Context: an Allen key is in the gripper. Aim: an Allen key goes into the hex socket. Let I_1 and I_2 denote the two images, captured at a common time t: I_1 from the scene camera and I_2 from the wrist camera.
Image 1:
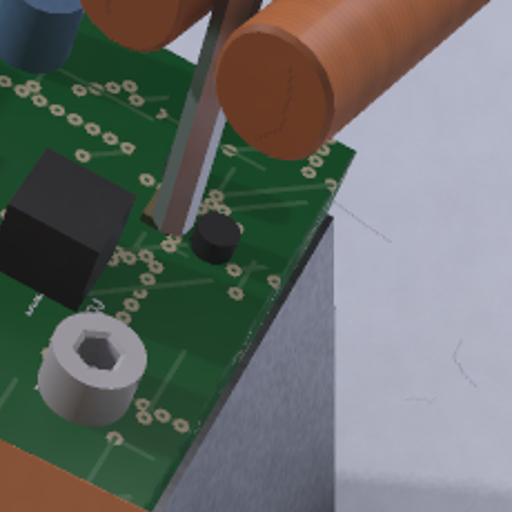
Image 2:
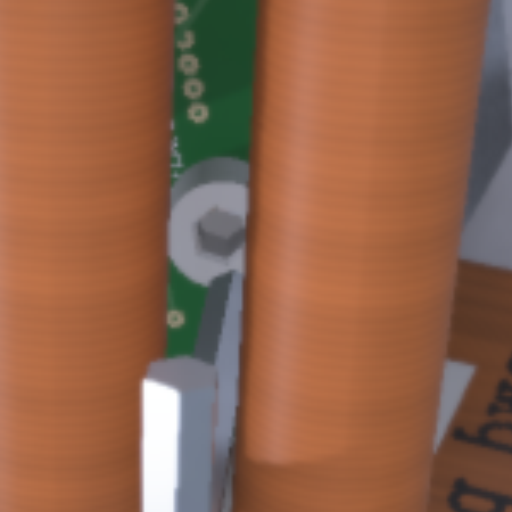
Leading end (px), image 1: (171, 223)
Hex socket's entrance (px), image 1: (99, 350)
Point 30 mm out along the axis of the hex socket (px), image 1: (201, 103)
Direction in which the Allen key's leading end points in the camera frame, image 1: [-0.20, 0.56, 0.80]
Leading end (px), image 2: (233, 292)
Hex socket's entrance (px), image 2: (222, 235)
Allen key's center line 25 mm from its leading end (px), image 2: (193, 497)
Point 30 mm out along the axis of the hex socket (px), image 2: (218, 438)
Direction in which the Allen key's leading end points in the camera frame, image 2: [0.09, -0.51, 0.86]
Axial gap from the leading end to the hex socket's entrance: 0.015 m
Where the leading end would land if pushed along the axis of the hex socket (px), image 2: (233, 205)
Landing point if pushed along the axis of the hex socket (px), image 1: (122, 341)
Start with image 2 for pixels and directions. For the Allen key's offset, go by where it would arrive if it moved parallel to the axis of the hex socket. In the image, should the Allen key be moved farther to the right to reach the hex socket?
No
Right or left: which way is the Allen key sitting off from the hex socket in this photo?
right
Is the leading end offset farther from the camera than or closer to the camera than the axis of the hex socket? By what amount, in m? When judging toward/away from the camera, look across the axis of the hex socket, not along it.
Closer, 0.002 m
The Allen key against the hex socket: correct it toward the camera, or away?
away
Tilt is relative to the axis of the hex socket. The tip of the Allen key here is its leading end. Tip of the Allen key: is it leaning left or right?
Right.
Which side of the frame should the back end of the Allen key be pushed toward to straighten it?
Right
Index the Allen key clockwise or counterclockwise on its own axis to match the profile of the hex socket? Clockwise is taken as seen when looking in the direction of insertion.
Counterclockwise
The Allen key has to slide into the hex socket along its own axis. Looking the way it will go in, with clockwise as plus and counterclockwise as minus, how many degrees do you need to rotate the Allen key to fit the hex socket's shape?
-12.7°
